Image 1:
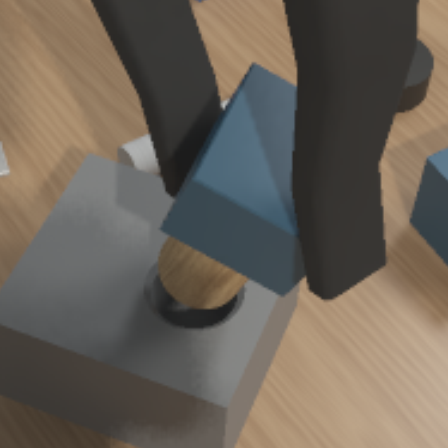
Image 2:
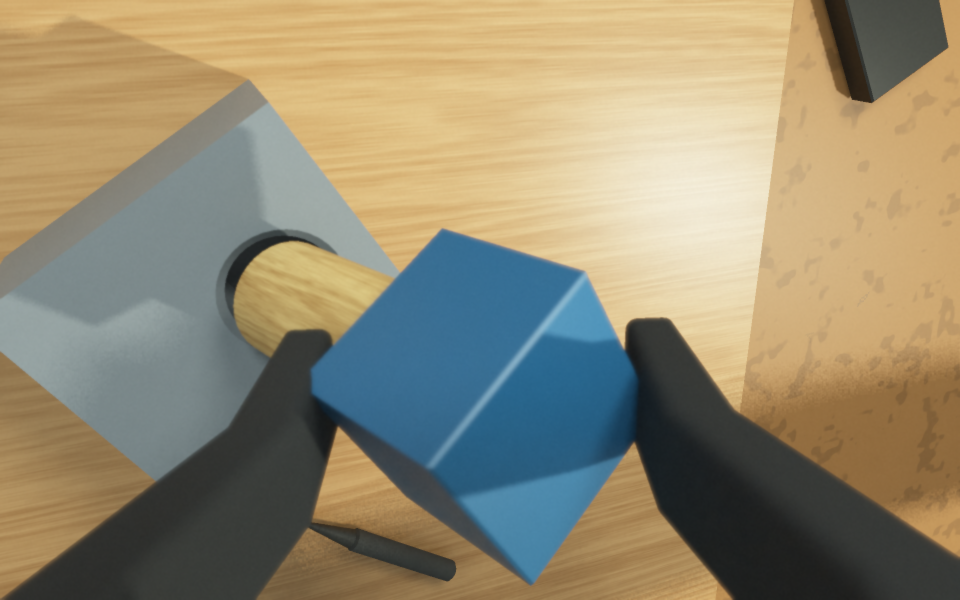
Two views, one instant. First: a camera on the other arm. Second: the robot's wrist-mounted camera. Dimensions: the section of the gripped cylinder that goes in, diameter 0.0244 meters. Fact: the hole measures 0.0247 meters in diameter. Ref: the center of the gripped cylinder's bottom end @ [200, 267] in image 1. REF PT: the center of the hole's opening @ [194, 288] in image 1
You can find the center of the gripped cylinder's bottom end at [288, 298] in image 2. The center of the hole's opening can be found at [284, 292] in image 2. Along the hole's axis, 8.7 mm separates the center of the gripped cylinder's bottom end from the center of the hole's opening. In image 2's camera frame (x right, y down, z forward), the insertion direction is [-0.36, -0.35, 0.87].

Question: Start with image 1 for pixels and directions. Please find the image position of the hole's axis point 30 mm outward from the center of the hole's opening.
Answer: [197, 222]

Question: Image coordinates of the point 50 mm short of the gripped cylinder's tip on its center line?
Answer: [254, 200]

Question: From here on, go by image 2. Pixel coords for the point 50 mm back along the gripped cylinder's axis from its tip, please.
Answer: [439, 375]

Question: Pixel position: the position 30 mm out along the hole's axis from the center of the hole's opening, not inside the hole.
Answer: [306, 347]

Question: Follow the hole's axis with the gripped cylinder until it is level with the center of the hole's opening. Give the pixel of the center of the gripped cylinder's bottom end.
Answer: [283, 284]

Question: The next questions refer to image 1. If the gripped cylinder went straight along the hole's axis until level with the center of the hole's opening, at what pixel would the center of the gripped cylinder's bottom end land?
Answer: [199, 285]

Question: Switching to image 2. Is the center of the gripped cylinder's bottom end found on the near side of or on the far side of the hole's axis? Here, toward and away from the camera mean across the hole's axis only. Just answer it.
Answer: near side

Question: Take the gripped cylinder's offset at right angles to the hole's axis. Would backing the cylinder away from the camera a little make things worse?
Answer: No

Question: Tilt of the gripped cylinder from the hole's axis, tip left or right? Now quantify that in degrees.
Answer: left, 21°

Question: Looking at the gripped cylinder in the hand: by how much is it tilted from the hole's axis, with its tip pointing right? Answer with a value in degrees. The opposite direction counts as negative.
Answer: -21
